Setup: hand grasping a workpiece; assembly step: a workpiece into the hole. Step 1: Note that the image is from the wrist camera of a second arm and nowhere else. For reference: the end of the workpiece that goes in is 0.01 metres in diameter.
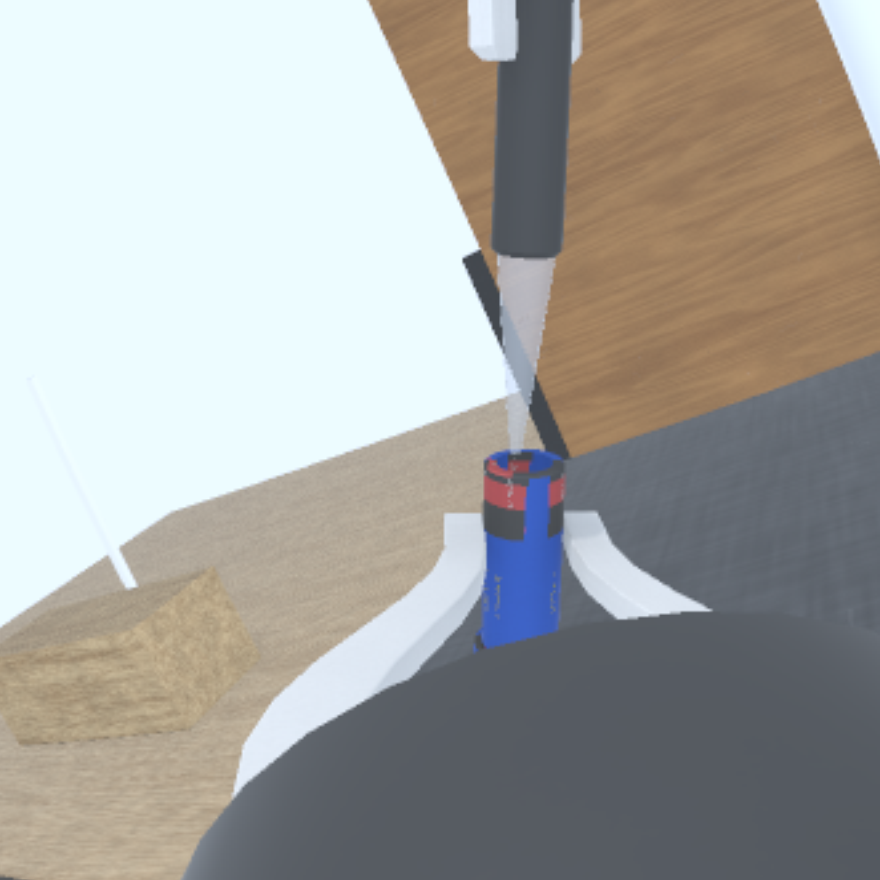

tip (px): (515, 452)
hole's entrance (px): (524, 461)
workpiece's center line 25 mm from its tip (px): (523, 315)
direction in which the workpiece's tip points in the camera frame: [-0.03, 0.97, 0.22]
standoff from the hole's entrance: 1.4 mm
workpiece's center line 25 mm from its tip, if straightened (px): (516, 314)
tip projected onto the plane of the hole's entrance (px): (515, 459)
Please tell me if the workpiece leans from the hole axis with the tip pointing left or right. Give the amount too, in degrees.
2° left
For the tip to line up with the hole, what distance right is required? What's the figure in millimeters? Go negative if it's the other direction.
1.7
